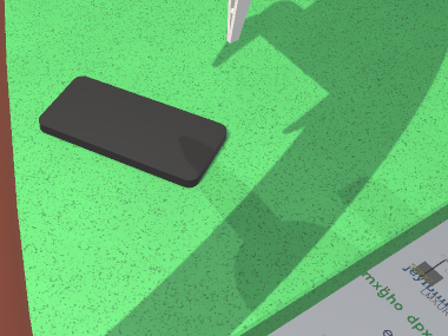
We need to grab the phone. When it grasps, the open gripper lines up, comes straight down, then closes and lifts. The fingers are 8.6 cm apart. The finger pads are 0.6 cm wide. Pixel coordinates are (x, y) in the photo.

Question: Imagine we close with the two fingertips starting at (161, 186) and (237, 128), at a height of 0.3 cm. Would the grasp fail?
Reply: Yes.
